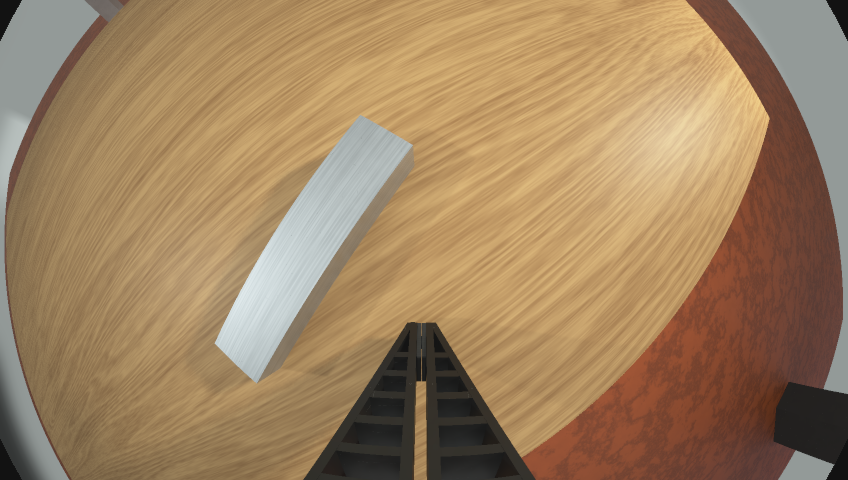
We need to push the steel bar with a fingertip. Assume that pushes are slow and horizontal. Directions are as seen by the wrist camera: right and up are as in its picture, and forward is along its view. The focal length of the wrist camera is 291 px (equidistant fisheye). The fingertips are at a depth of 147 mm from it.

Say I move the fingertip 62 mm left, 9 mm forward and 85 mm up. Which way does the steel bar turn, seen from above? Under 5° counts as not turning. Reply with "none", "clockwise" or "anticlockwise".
anticlockwise

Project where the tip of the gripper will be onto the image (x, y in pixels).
(312, 178)

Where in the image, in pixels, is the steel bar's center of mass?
(309, 253)

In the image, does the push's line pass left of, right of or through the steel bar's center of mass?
Right of it

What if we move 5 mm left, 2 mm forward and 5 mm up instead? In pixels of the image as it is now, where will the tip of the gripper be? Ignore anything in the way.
(411, 324)

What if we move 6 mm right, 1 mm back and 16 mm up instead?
(432, 305)

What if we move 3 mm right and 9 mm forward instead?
(426, 329)
